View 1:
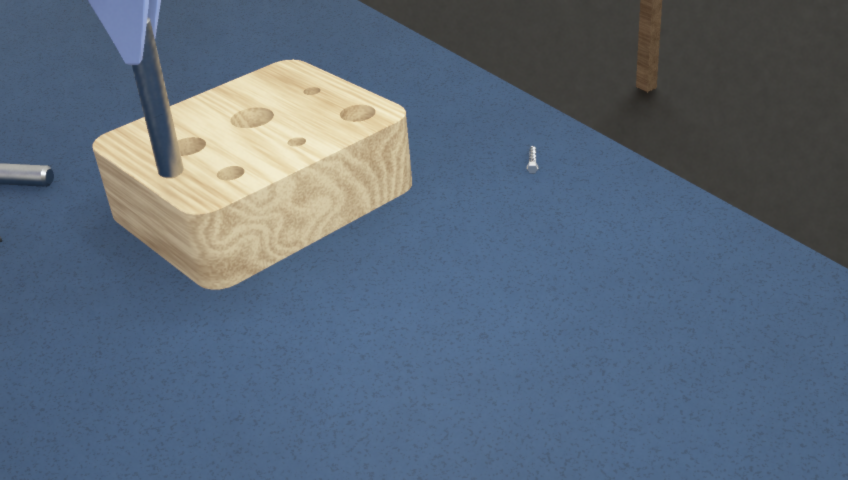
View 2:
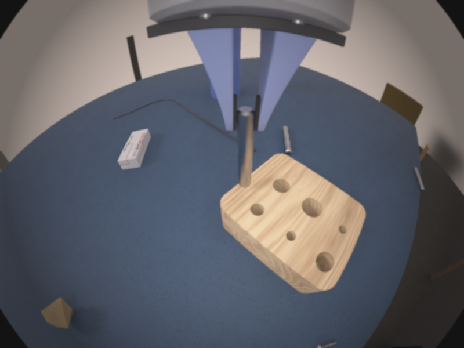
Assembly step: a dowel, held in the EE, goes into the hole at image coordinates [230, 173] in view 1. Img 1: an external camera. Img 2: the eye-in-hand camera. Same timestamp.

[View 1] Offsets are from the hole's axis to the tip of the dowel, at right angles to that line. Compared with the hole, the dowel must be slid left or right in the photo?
Right
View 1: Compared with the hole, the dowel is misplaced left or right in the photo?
Left
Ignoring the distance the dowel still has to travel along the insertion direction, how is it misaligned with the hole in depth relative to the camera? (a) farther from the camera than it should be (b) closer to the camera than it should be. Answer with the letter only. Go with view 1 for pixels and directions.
b
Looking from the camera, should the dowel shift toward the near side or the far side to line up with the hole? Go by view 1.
Far side
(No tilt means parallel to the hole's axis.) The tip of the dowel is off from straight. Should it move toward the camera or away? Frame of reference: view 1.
toward
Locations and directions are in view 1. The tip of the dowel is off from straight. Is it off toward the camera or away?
away
